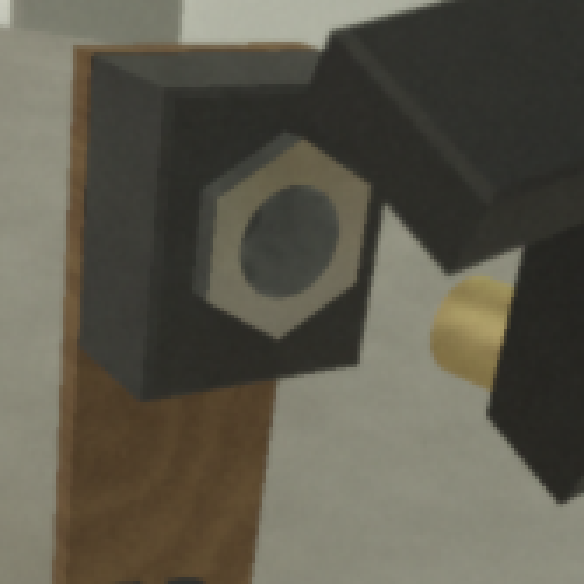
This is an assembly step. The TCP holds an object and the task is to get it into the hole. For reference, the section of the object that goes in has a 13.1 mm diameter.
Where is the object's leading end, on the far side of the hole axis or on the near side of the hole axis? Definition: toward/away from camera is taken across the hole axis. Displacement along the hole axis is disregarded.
far side
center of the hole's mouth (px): (290, 242)
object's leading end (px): (467, 324)
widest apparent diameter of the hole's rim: 120 px
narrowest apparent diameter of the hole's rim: 91 px
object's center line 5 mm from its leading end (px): (496, 336)
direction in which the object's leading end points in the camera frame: [-0.56, -0.35, 0.75]
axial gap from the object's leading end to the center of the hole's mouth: 18.8 mm
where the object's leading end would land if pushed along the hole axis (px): (377, 275)
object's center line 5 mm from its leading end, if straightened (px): (494, 339)
